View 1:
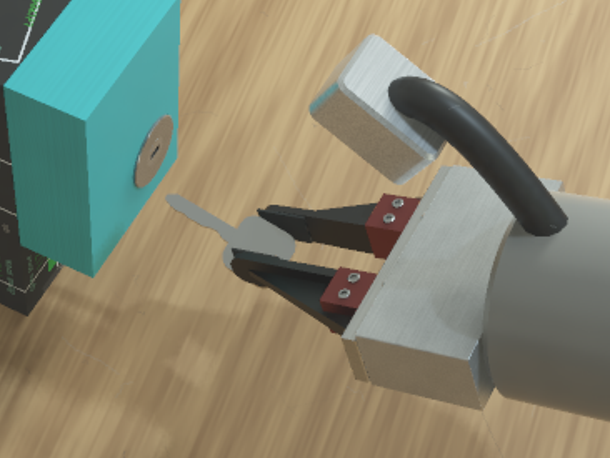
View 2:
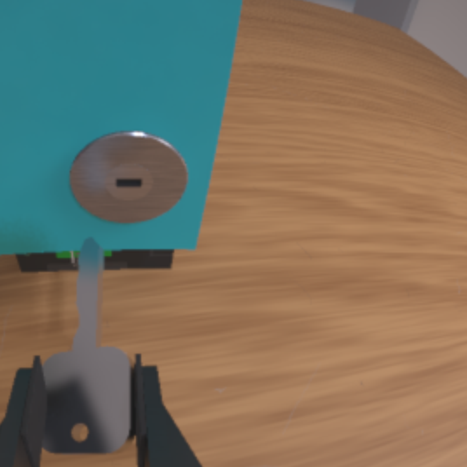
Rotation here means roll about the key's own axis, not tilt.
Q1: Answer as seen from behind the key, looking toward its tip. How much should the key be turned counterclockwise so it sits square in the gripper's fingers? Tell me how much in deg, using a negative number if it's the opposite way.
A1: -24
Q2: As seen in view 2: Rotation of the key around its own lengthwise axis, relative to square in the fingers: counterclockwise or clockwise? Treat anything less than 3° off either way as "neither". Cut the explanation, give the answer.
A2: Counterclockwise
